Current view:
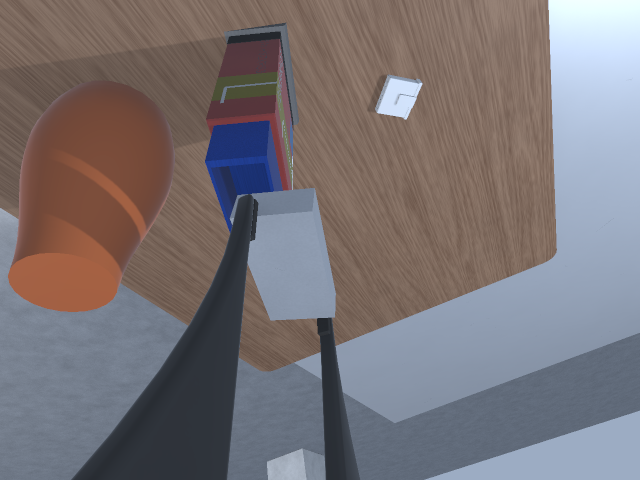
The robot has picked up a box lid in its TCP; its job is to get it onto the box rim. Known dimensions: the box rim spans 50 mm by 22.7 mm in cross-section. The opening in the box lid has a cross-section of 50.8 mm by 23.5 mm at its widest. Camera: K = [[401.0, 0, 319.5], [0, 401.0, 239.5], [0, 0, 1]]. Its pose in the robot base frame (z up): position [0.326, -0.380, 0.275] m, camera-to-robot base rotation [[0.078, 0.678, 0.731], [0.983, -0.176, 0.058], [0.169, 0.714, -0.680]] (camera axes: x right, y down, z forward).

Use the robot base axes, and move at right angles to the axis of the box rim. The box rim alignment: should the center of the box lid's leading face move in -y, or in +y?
-y
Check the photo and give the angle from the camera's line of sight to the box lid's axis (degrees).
45 deg
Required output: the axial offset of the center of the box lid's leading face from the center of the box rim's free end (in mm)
23.6 mm
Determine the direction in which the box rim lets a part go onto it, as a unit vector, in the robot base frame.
[0.00, 0.13, -0.99]
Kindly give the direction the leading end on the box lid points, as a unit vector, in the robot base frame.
[0.07, 0.22, -0.97]
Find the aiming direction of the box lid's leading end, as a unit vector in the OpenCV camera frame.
[0.05, -0.69, 0.73]
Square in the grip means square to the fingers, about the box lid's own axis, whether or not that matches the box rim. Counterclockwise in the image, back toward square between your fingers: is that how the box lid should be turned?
Yes
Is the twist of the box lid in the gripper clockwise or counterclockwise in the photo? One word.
clockwise
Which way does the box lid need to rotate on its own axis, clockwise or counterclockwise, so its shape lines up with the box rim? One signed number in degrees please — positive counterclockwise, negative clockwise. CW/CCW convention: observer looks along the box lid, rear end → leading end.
-4
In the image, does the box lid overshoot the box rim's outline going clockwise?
No.
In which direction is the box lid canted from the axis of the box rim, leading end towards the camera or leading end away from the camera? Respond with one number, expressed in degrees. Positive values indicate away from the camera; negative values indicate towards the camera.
3
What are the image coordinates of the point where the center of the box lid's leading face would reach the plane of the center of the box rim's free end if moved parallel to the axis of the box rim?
(292, 205)
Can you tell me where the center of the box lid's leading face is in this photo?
(292, 249)
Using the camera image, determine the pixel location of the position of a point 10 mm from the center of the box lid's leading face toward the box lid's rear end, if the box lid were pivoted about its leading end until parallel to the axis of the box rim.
(291, 270)
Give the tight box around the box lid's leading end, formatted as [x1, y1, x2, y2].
[237, 187, 335, 296]
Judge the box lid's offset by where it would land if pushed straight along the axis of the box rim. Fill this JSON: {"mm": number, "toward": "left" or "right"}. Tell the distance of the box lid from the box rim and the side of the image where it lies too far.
{"mm": 17.0, "toward": "right"}
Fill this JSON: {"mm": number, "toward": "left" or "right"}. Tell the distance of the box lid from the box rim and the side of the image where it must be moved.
{"mm": 17.0, "toward": "left"}
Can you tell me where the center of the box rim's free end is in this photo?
(249, 209)
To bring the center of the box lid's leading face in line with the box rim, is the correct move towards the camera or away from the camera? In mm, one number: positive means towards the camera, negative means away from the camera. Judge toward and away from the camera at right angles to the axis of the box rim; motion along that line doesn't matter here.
-3.4
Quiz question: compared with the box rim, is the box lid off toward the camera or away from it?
Toward it
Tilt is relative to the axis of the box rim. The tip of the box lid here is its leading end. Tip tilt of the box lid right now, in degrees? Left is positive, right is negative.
-6°
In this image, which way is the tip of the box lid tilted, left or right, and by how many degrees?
Right, 6 degrees
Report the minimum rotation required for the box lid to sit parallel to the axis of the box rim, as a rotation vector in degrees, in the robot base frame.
[-5, 4, 0]
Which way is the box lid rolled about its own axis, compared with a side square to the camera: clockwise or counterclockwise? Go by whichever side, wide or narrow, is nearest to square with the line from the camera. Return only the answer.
Counterclockwise
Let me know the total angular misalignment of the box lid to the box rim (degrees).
7 deg
